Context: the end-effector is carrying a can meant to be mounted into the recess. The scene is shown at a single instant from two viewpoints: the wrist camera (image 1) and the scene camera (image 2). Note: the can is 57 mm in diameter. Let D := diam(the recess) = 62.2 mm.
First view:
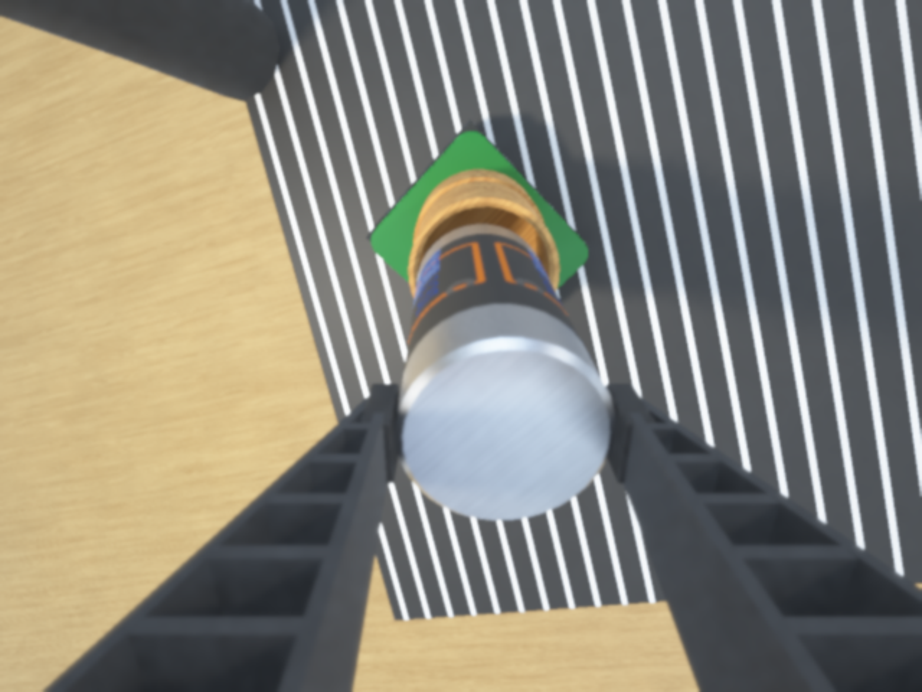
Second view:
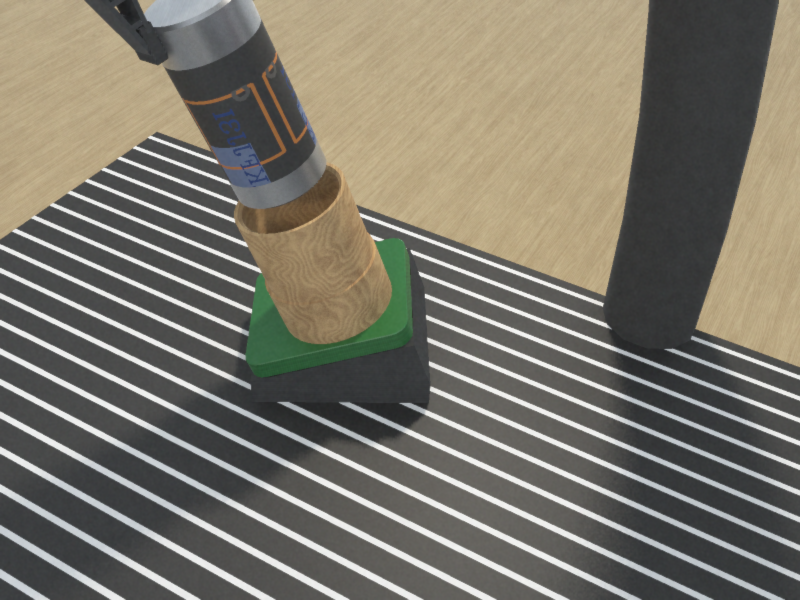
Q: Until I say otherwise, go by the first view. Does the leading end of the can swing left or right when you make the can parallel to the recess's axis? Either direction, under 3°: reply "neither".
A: neither

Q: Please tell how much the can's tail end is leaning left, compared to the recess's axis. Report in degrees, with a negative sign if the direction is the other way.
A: -1.2

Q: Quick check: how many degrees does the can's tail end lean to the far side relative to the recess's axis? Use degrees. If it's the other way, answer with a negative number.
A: 1.9

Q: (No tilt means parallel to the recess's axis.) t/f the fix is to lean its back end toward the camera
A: true

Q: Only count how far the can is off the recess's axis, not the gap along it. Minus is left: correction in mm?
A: 2.4 mm

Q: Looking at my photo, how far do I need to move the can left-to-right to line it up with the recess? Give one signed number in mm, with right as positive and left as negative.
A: +2.4 mm

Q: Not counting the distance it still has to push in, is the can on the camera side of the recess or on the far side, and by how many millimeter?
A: On the far side, 1.8 mm.

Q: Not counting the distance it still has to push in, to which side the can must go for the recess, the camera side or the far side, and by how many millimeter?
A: To the camera side, 1.8 mm.
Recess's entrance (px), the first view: (483, 274)
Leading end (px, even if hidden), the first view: (480, 286)
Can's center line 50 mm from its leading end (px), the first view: (487, 332)
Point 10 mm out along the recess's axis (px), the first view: (484, 281)
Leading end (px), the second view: (282, 179)
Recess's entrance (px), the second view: (289, 197)
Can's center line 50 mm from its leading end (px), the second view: (246, 109)
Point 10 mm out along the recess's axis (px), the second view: (282, 183)
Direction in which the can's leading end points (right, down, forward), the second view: [0.32, 0.70, 0.64]
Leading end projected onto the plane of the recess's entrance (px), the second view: (289, 194)
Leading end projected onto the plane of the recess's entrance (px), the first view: (479, 278)
